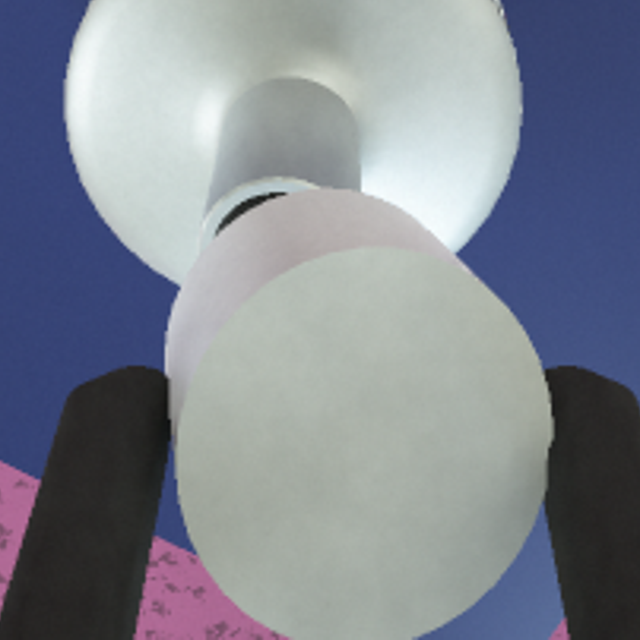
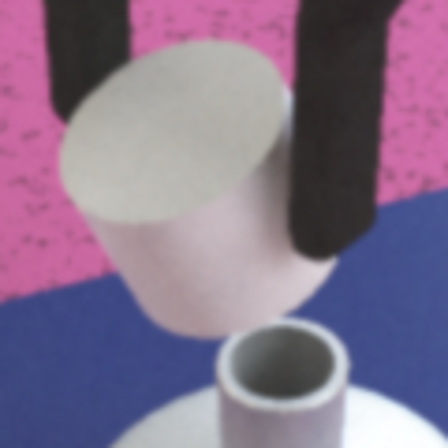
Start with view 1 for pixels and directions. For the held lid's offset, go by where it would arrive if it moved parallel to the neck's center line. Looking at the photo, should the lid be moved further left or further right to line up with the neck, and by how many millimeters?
Further left, 3 mm

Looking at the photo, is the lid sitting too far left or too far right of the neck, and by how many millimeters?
Too far right, 3 mm

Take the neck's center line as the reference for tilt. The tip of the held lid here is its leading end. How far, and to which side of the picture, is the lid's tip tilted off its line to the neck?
9.1° to the left

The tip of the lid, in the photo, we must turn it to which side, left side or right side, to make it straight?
right

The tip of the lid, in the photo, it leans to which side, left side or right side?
left

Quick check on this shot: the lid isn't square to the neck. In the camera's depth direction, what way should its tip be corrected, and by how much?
Toward the camera, 18.6°

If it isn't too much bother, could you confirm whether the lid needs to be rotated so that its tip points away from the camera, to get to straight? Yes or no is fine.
No

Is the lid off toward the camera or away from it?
toward
